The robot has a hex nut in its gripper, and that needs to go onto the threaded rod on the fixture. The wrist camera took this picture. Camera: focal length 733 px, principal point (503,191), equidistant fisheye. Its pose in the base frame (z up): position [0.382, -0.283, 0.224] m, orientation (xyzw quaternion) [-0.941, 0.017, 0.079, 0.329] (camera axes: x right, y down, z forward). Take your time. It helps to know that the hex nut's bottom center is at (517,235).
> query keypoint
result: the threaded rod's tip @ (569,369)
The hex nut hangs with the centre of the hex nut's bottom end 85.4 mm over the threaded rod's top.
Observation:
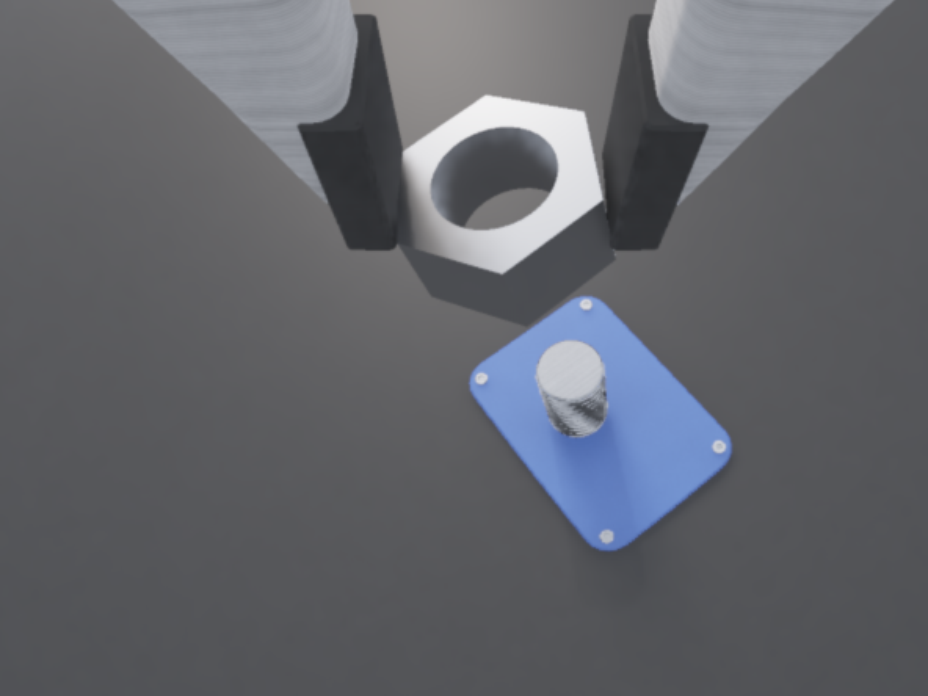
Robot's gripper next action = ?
Swing the hex nut's tail end 4.7 degrees right, pivoting on its bottom. Move the hex nut 4.6 mm right and 12.3 mm away from the camera. Then guide it straight on.
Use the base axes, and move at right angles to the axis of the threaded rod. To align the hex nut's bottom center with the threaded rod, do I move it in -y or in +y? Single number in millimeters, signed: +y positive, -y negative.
12.9
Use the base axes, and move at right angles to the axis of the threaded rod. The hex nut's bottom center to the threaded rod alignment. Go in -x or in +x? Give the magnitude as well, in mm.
+x, 2.3 mm
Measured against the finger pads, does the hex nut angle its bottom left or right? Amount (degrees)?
right, 14.0 degrees
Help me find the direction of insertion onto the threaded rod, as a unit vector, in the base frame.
[0.00, 0.00, -1.00]
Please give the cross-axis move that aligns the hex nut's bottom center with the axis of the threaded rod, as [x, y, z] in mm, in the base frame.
[2.3, 12.9, 0.0]
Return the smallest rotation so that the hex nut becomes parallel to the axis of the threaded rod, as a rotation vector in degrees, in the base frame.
[0, 5, 0]
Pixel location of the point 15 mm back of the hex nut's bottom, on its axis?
(496,183)
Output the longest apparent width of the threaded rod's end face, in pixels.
64 px
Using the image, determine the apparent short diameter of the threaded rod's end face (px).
57 px
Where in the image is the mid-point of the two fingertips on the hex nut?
(503,199)
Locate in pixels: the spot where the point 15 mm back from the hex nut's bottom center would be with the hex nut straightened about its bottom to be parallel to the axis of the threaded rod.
(504,182)
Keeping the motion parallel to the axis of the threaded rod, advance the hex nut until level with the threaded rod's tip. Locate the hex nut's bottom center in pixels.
(562,411)
